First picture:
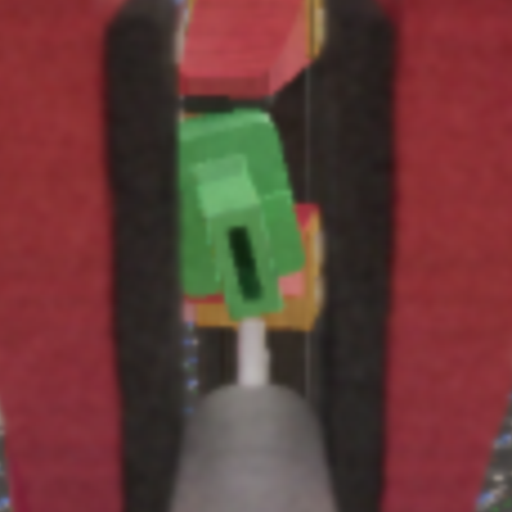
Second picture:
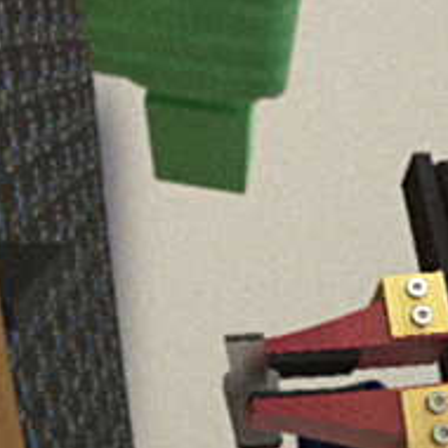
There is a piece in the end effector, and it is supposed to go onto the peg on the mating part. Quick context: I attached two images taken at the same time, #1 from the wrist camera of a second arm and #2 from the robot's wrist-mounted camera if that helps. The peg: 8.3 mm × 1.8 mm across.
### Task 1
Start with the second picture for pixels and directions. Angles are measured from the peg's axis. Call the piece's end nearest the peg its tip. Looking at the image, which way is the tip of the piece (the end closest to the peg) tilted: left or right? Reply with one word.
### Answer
left
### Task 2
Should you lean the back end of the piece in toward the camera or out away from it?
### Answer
away
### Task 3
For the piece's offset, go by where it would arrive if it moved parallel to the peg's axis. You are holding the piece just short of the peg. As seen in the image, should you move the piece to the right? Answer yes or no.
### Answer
Yes
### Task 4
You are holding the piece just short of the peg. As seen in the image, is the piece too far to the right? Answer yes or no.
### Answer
No
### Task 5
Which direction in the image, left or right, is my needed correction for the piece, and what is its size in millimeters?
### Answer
Right, 2.4 mm
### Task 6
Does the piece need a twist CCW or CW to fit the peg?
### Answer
It needs a 13° twist CCW.
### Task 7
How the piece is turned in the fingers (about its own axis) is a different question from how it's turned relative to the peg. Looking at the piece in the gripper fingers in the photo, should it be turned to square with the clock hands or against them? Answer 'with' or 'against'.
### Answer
against
